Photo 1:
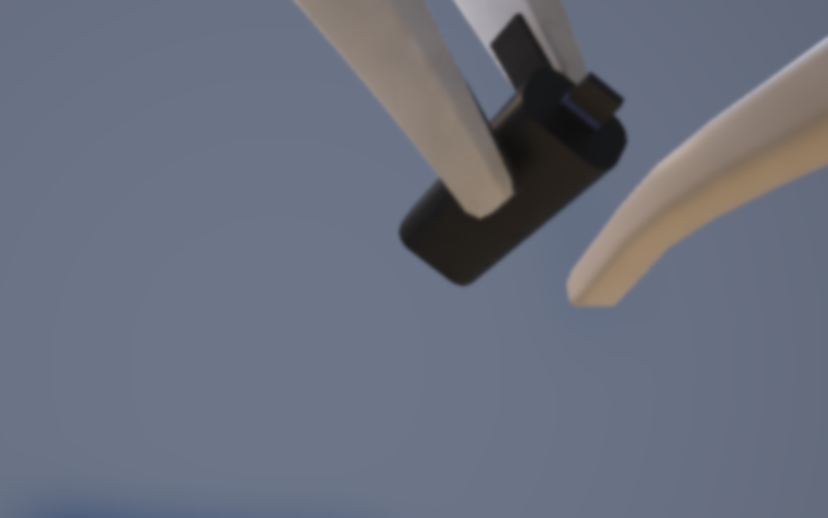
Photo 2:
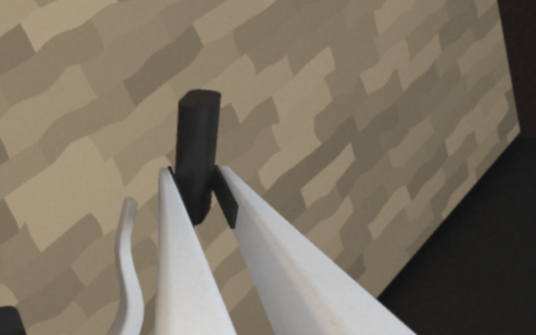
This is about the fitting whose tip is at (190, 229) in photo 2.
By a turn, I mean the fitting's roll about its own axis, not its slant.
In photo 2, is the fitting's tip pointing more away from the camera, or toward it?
away
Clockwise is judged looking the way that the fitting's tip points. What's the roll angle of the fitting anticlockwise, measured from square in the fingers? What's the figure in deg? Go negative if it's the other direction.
-30
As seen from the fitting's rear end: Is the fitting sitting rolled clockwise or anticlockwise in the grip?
clockwise
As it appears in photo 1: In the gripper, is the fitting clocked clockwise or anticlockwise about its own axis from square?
anticlockwise
